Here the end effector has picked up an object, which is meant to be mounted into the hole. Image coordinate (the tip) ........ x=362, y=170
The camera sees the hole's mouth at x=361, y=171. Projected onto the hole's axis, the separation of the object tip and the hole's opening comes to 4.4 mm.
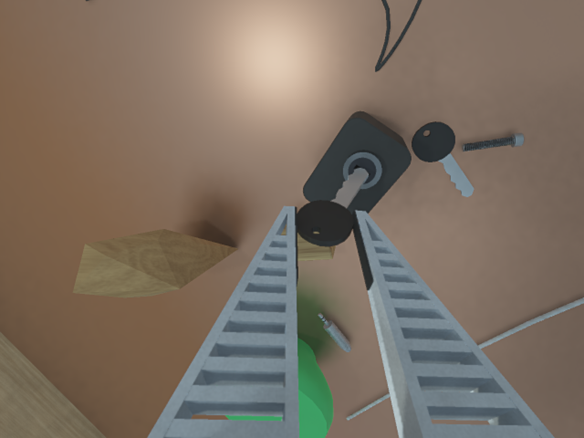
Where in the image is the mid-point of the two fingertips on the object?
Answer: x=324, y=213
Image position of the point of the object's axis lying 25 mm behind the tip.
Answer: x=342, y=197
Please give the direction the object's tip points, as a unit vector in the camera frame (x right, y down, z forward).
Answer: [0.52, -0.61, 0.59]
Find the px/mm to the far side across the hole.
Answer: 1.8
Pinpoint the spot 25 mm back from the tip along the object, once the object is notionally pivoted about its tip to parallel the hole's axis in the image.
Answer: x=359, y=185
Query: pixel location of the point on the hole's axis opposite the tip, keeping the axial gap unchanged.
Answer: x=361, y=173
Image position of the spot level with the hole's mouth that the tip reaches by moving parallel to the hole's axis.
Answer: x=362, y=168
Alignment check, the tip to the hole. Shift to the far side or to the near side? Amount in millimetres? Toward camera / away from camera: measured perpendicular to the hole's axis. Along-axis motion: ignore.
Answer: 1.7 mm to the far side
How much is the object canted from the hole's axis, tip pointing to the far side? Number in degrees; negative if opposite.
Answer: -18.0
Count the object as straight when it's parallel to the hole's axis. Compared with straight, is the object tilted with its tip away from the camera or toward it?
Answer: It's tilted with its tip toward the camera.
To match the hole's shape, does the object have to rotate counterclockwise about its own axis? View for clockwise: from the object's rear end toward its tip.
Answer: no
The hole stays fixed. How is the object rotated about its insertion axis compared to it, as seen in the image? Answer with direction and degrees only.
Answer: counterclockwise 23.4 degrees
